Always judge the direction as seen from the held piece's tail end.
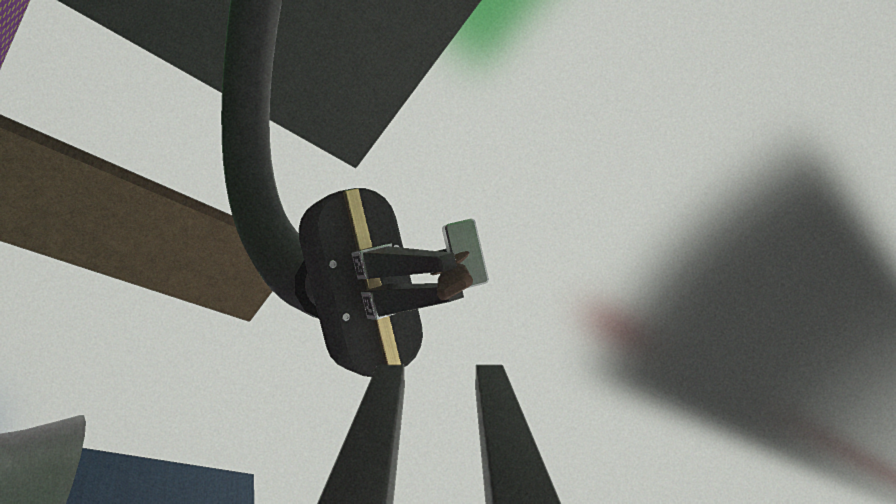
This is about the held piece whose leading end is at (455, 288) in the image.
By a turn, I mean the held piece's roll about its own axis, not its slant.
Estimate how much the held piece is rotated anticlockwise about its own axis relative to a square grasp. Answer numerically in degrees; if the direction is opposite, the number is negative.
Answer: -16
